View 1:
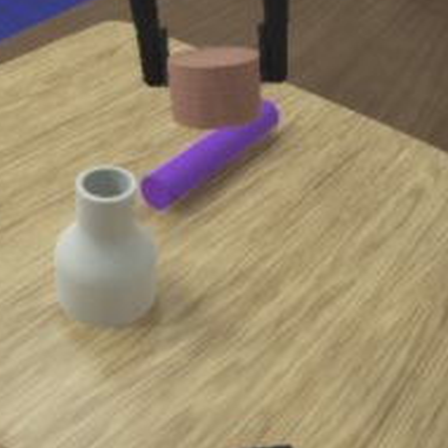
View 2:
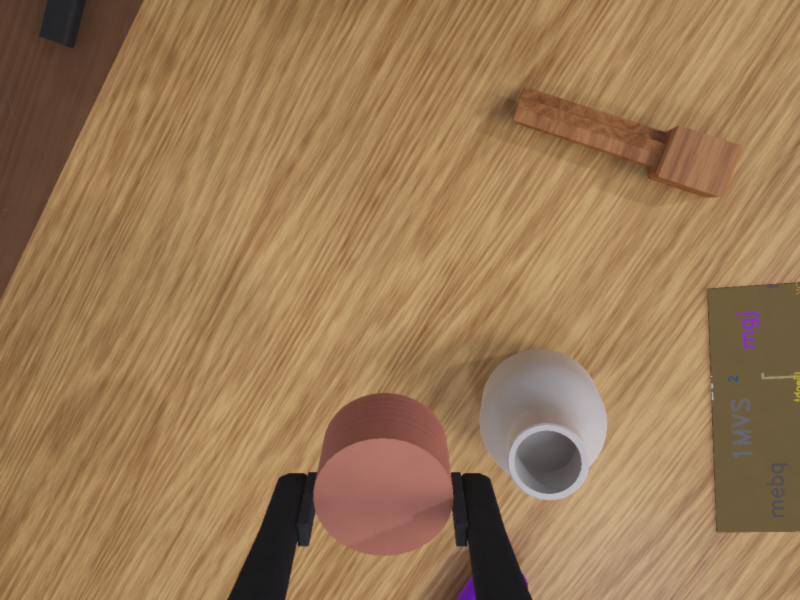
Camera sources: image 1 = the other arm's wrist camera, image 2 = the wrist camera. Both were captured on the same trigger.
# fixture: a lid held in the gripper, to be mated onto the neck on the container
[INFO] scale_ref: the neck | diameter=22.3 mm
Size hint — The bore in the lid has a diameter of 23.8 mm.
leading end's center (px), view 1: (216, 115)
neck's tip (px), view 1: (106, 182)
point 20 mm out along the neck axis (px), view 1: (106, 136)
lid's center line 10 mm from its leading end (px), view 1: (214, 83)
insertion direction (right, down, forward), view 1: [0.04, 0.80, 0.59]
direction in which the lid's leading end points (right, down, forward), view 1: [0.13, 0.92, 0.37]
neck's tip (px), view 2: (547, 462)
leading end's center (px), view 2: (385, 447)
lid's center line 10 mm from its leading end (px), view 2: (384, 474)
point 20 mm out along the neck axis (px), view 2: (551, 492)
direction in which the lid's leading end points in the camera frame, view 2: [0.00, -0.35, 0.94]
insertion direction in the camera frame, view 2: [0.16, -0.14, 0.98]
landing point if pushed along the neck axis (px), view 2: (413, 394)
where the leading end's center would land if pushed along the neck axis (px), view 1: (204, 227)
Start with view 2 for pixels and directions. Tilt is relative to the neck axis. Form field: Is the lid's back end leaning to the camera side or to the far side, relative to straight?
The back end leans 11° to the far side.
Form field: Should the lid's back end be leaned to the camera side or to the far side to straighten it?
The back end should be leaned 11° to the camera side.
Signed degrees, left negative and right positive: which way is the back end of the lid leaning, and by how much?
+10°
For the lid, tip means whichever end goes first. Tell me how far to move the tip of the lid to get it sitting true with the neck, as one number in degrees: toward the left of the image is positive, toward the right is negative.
-10°
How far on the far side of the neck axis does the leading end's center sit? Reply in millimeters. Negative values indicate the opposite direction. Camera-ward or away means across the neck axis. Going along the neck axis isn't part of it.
-13.1
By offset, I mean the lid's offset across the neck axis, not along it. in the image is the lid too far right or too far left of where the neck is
too far left
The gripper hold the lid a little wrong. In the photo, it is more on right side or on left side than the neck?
Left side
